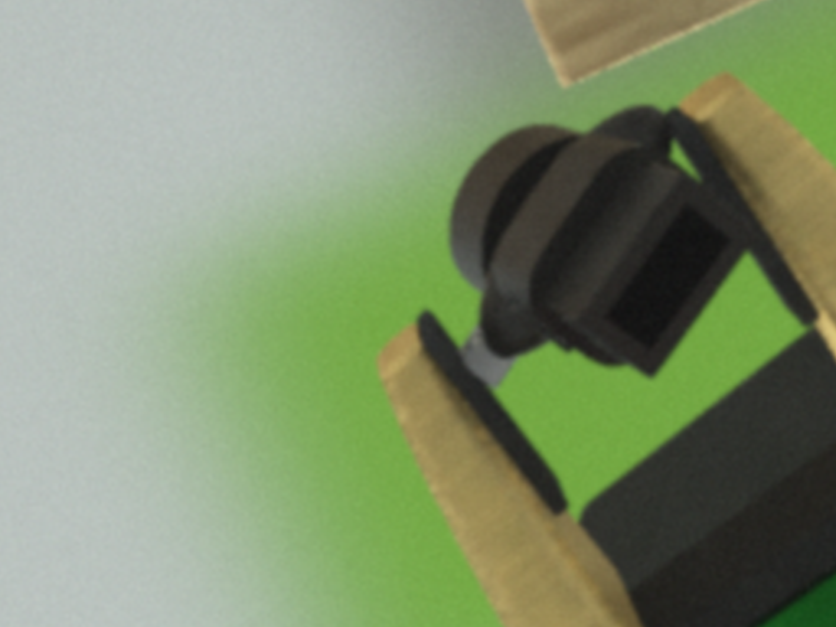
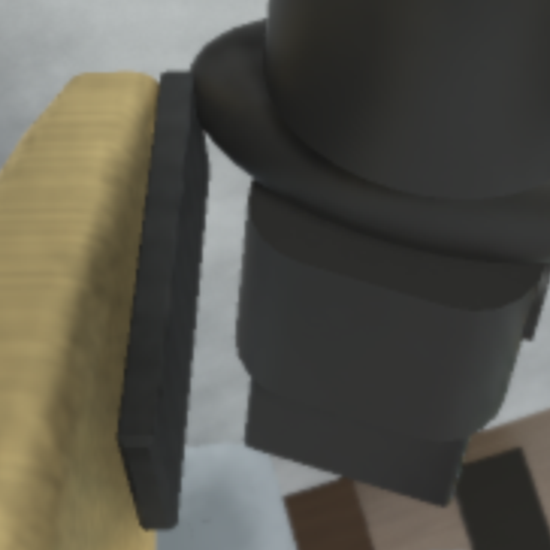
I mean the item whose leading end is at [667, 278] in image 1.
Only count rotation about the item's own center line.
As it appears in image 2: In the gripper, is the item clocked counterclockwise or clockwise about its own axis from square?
clockwise
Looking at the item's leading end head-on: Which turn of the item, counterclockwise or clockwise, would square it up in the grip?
clockwise
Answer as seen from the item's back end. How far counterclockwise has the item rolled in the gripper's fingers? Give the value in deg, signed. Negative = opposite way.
-16
